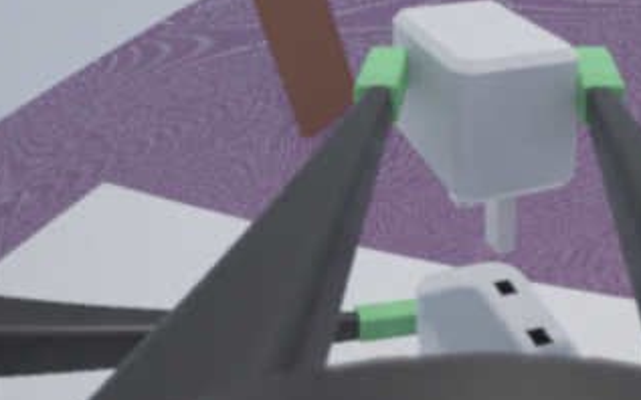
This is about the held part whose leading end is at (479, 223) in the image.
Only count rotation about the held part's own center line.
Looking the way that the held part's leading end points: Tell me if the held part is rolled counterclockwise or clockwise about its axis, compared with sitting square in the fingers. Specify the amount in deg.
23 degrees counterclockwise
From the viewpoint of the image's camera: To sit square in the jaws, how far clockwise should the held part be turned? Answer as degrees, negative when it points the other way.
23
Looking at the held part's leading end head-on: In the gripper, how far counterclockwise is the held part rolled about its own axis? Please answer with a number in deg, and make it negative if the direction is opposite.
-23
